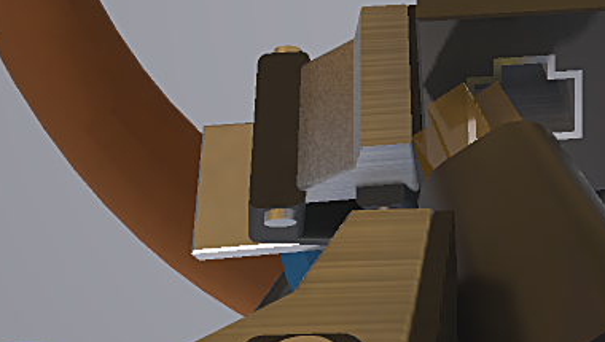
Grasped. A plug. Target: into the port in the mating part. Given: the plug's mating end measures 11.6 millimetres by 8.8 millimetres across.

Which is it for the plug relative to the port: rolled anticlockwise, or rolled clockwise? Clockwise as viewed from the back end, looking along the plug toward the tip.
anticlockwise
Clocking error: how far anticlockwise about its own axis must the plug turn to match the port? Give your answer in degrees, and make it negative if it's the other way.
-28
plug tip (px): (468, 129)
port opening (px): (525, 108)
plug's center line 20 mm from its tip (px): (513, 219)
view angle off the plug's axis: 28°
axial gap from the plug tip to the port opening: 4 mm
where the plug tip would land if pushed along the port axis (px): (466, 113)
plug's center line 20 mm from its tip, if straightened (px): (479, 224)
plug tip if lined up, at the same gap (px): (529, 123)
